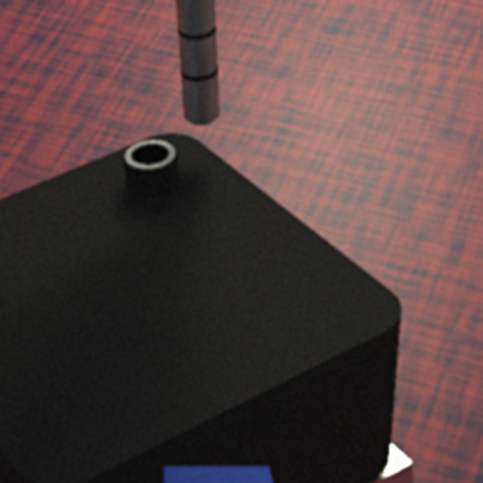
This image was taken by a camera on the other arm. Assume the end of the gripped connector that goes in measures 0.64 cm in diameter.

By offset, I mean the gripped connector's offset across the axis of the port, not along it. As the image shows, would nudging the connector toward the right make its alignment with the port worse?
Yes

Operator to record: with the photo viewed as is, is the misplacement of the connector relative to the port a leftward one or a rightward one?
Rightward

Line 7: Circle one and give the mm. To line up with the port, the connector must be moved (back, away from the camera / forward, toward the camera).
Forward, toward the camera, 8 mm

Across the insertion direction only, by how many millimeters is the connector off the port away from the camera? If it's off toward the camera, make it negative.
+8 mm
